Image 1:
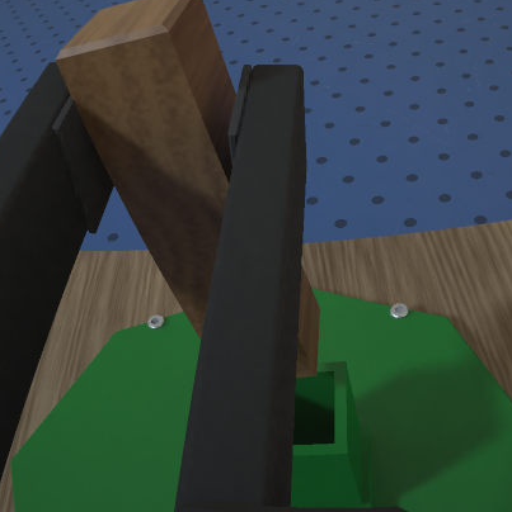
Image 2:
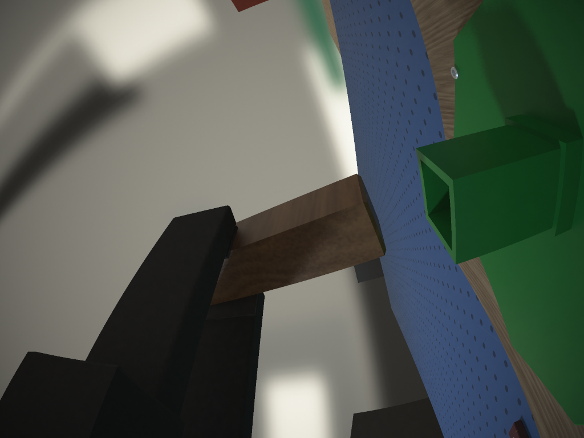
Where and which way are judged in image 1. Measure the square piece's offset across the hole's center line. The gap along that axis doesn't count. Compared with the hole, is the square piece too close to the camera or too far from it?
Too far

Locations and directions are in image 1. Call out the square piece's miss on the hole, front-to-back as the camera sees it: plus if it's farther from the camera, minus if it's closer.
+4.8 mm

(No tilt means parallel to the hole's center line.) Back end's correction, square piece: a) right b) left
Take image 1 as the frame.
a

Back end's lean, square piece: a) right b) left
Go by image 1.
b

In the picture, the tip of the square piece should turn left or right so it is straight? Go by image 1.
left

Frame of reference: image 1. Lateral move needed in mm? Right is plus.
-1.7 mm

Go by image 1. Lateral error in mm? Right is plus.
1.7 mm

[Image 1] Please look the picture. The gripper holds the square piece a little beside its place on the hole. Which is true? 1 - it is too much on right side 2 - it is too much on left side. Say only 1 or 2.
1

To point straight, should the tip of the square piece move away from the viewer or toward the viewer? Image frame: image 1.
away

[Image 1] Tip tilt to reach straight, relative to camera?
6° away from the camera.
